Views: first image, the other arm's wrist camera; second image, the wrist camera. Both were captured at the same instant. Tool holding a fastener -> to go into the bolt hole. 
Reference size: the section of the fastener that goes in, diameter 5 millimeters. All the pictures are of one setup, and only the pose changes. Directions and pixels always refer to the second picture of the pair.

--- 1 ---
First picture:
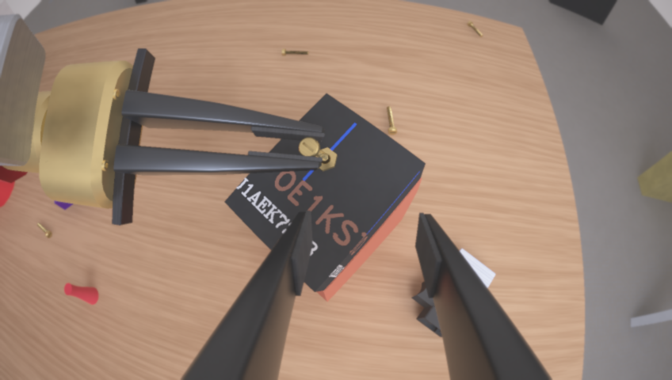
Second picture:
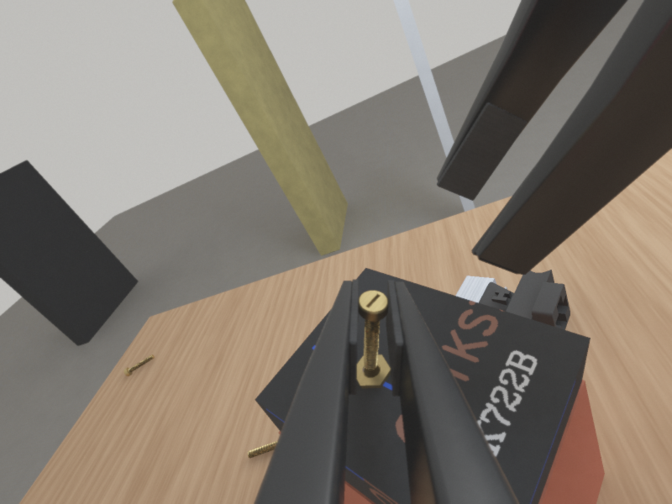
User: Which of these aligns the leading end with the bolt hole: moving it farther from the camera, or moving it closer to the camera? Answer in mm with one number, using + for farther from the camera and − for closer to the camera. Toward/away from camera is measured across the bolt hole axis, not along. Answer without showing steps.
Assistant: 0.1
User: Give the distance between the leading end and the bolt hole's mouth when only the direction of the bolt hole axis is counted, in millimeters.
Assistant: 3.3 mm

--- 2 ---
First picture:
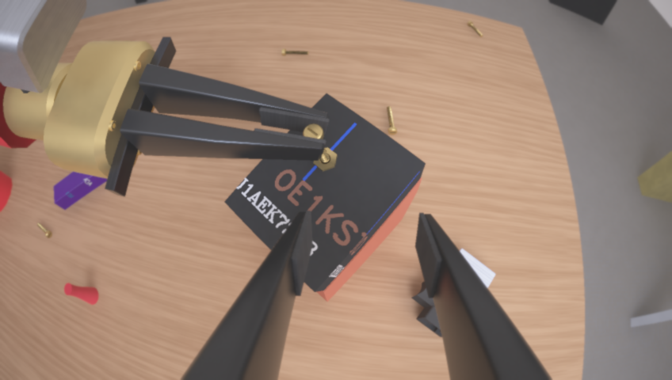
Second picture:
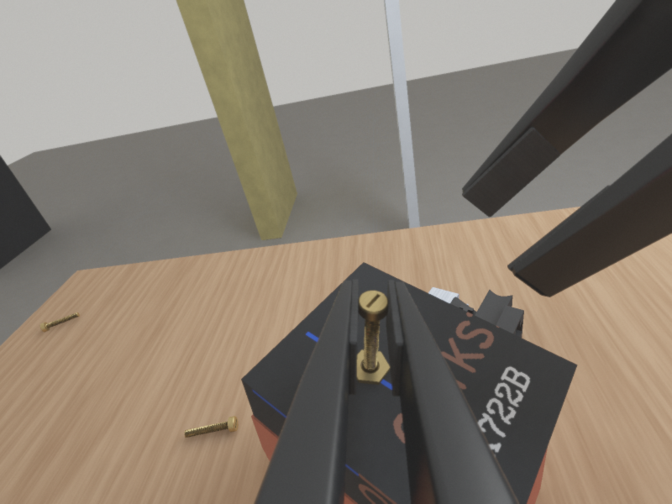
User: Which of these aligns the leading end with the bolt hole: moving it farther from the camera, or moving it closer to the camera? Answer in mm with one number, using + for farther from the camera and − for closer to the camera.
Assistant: -0.2
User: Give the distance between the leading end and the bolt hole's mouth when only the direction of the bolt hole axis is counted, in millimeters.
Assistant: 0.2 mm

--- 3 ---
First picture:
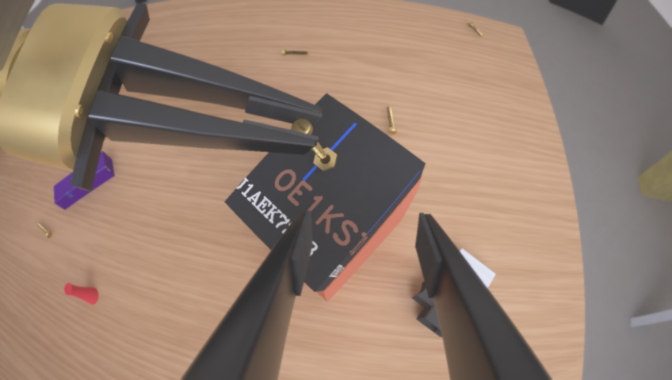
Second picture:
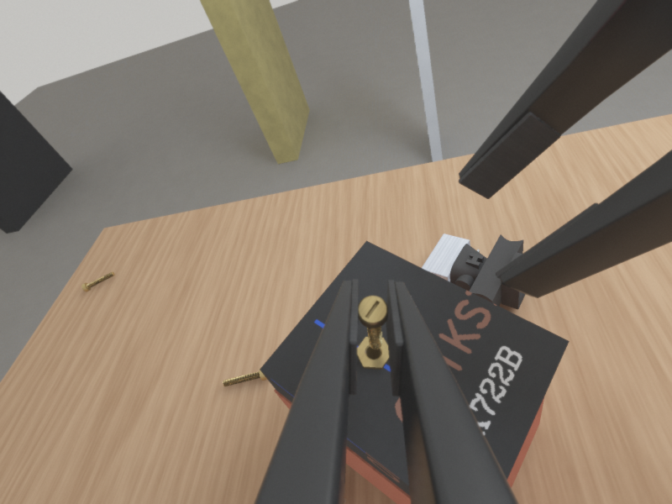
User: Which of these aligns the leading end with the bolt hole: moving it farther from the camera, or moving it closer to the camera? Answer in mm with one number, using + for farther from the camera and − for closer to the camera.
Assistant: 0.2
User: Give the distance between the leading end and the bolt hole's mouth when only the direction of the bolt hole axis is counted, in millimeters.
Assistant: 8.4 mm
